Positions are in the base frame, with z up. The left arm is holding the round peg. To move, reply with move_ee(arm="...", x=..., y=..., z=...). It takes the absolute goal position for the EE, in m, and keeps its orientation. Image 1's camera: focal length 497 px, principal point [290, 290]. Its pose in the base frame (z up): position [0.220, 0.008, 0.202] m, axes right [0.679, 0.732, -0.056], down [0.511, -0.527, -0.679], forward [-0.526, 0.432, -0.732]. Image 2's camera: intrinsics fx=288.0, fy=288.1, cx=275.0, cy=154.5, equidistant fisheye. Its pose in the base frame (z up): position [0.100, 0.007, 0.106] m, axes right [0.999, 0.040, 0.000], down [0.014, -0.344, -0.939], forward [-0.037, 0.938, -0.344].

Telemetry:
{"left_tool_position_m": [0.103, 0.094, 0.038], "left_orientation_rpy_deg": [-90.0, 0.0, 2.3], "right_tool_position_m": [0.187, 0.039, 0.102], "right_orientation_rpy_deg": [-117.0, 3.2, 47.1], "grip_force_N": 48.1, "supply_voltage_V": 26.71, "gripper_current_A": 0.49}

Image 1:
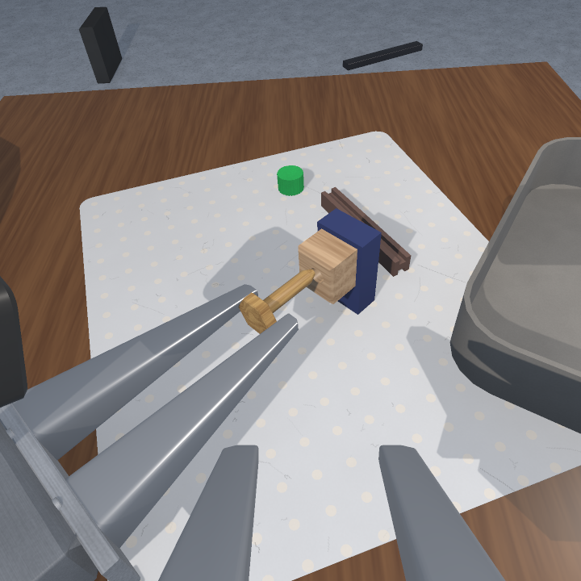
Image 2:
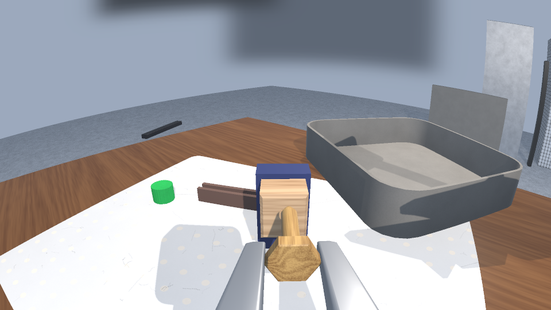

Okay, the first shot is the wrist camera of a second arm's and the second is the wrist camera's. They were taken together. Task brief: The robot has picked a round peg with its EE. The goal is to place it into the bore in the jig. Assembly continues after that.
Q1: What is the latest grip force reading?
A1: 48.1 N
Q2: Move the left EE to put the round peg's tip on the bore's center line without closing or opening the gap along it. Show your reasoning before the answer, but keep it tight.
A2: Now at [0.103, 0.094, 0.038]
Move by [0.000, 0.000, -0.005]
x: 0.103 + 0.000 = 0.103
y: 0.094 + 0.000 = 0.094
z: 0.038 - 0.005 = 0.033
Final answer: move_ee(arm="left", x=0.103, y=0.094, z=0.033)
